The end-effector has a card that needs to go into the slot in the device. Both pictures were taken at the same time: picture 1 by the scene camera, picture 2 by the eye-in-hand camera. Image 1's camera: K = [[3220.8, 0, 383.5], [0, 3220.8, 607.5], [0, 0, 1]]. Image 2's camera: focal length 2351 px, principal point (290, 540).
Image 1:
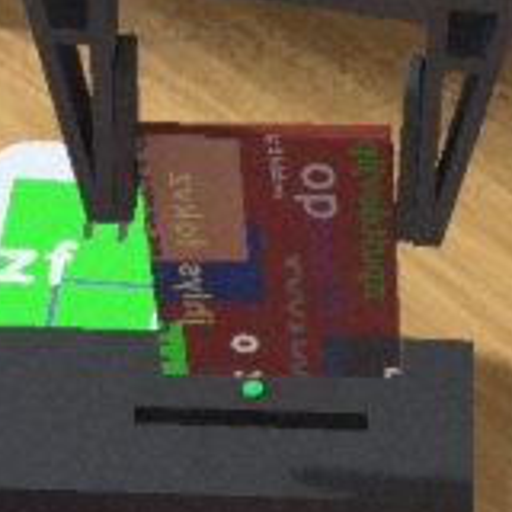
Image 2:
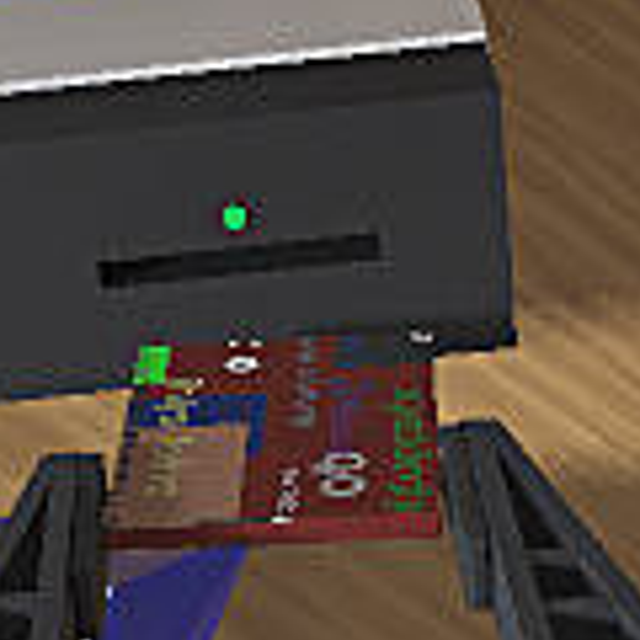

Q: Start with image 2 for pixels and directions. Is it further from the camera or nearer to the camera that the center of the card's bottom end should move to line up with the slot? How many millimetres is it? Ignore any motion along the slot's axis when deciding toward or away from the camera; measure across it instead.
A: 3.6 mm nearer
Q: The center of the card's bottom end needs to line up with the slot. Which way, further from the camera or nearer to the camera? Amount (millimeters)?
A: 3.6 mm nearer
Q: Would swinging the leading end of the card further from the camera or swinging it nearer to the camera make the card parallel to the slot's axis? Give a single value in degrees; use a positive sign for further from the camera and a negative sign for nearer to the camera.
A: 0
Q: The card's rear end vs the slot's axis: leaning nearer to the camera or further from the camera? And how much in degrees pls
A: 0°
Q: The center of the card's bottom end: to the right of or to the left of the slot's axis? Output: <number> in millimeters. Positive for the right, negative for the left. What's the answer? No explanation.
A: +3.7
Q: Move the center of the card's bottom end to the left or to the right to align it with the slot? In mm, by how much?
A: 3.7 mm left
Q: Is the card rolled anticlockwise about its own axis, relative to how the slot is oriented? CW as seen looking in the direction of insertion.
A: No
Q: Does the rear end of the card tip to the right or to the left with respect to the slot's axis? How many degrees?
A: 3° left
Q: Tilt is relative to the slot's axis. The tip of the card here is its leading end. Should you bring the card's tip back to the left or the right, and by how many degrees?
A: The left, 3°
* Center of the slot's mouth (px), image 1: (251, 418)
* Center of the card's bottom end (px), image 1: (282, 370)
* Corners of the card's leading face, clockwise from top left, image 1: (165, 360), (402, 364), (400, 379), (163, 375)
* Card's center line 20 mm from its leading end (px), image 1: (270, 224)
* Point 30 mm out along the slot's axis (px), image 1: (249, 205)
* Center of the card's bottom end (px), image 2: (287, 350)
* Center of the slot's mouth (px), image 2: (239, 260)
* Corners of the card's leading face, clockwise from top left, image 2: (141, 345), (432, 330), (433, 354), (143, 369)
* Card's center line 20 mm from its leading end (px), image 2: (277, 457)
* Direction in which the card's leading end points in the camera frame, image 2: [0.03, -0.47, 0.88]
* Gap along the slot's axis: 11.3 mm
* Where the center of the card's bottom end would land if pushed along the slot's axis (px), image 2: (284, 298)
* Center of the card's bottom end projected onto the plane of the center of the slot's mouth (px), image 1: (282, 446)
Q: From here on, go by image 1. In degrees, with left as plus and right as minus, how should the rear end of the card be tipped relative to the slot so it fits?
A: -3°
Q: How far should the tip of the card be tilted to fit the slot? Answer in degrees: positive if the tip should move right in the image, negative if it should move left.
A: -3°
